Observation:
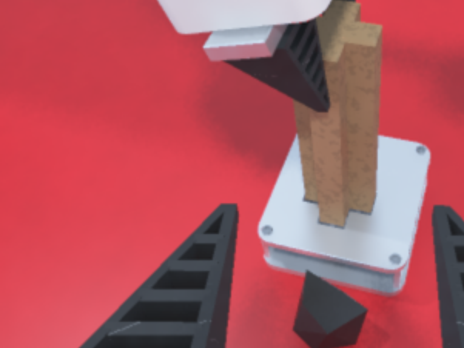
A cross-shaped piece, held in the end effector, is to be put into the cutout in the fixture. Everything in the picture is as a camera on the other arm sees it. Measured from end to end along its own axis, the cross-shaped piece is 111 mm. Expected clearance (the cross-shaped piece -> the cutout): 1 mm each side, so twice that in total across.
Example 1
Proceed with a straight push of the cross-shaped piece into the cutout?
Yes. It's lined up and straight, so guide it straight in.

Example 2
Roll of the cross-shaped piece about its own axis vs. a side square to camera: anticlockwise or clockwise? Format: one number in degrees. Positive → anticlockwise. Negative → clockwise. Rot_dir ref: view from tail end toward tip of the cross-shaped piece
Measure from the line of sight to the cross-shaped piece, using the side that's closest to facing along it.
-17.2
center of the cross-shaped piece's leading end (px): (341, 197)
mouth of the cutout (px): (339, 197)
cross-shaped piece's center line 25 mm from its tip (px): (339, 167)
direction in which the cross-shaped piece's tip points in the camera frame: [0.02, 0.64, 0.77]
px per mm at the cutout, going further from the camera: 1.6
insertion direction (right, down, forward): [0.02, 0.64, 0.77]
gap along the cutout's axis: 0.2 mm
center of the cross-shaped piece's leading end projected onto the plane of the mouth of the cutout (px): (341, 197)
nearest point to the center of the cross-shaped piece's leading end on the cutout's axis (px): (339, 196)
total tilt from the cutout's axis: 0.0°
